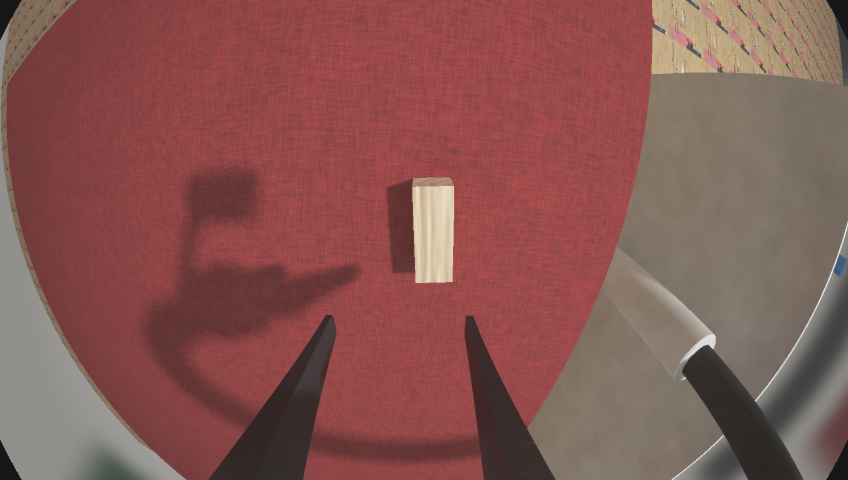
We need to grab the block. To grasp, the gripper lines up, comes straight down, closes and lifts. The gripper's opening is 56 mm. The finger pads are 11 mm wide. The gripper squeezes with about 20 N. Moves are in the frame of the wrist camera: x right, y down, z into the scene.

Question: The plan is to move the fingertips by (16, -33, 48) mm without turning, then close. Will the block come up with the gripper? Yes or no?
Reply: No

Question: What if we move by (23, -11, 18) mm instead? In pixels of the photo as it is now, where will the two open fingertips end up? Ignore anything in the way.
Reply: (391, 291) and (507, 289)

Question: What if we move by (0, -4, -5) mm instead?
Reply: (330, 316) and (467, 317)
